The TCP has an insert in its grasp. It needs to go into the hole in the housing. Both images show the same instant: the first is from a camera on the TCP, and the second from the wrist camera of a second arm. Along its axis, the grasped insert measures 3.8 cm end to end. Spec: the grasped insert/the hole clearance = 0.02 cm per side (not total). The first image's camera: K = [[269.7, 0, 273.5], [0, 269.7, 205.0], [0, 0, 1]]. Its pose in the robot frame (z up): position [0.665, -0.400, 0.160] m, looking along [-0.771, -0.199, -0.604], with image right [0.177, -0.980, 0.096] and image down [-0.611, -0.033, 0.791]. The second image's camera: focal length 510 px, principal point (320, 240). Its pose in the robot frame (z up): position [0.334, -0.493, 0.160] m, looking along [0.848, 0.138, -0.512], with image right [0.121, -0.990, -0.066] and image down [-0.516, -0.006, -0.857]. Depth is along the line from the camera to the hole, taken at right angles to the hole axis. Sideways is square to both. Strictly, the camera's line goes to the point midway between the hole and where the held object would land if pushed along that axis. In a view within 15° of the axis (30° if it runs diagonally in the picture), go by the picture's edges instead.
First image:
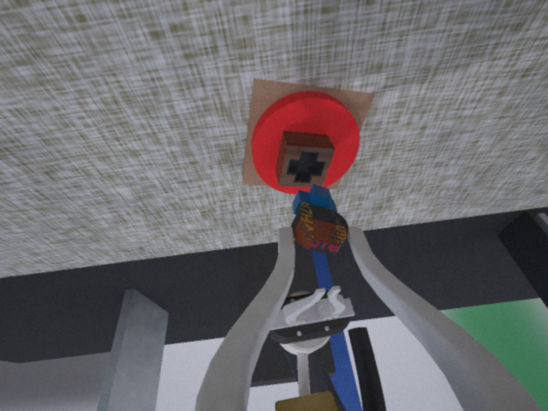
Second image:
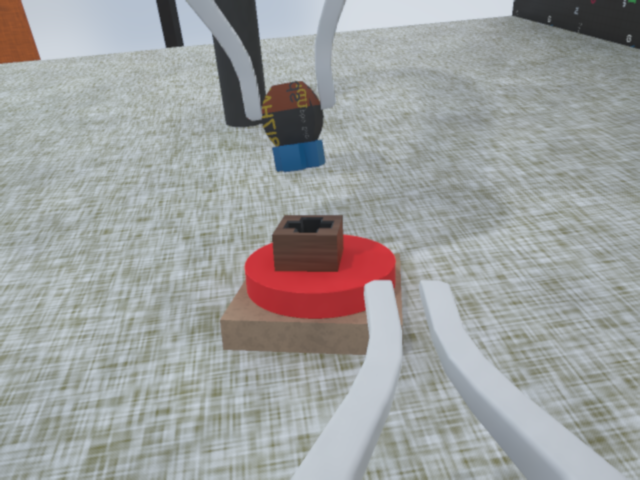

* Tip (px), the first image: (312, 200)
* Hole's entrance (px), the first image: (306, 168)
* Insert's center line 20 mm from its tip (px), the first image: (317, 222)
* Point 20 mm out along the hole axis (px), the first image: (313, 187)
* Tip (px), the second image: (301, 168)
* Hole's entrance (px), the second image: (308, 224)
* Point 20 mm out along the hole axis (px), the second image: (306, 184)
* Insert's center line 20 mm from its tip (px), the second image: (294, 124)
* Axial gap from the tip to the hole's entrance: 29 mm
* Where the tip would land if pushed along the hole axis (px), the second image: (304, 226)
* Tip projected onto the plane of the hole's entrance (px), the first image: (302, 171)
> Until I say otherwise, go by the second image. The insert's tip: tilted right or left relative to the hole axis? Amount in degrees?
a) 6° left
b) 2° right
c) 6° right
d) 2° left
c
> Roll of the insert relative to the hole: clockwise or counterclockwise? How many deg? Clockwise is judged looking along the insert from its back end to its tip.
Clockwise, 10°
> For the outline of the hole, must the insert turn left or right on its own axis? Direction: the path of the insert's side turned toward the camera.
Right
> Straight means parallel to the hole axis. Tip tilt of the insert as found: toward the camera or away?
As found, the tip is tilted 7° toward the camera.
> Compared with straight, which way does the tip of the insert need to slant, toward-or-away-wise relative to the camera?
Away from the camera
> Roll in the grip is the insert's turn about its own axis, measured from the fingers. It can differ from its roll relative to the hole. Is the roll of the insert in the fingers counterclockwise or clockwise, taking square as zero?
Clockwise
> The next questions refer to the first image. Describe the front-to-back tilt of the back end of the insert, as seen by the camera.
Leaning toward the camera
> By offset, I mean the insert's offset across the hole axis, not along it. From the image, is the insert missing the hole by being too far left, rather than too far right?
Yes
